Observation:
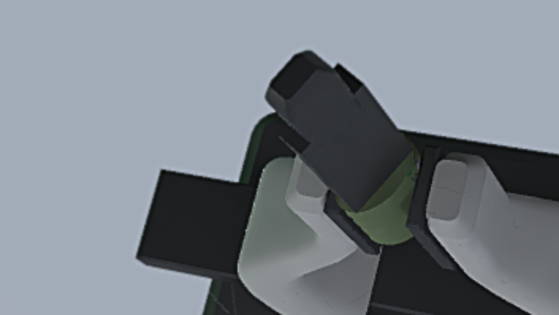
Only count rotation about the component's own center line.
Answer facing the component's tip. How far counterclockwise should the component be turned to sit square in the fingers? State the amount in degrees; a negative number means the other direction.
29
